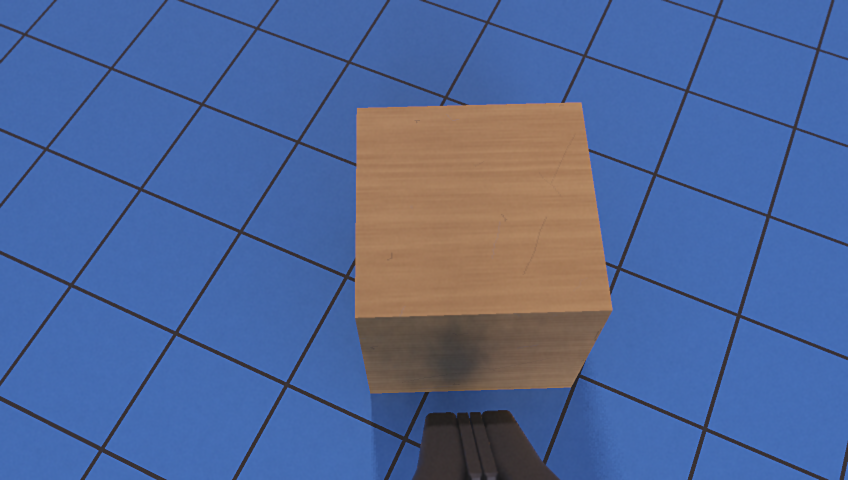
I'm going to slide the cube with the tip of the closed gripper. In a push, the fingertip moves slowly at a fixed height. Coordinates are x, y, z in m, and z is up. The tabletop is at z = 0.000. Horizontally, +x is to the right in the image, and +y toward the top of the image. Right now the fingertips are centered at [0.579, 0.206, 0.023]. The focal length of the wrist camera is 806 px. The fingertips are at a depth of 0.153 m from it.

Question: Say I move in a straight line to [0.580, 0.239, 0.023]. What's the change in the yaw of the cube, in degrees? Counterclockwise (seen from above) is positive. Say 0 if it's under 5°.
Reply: 0

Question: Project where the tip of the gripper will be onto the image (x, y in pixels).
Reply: [469, 301]

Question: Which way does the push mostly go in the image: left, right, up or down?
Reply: up

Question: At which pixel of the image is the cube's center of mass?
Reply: [470, 255]

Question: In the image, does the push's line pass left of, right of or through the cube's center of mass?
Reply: Through it

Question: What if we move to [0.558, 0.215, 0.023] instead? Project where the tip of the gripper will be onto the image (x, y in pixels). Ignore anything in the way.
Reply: [359, 416]
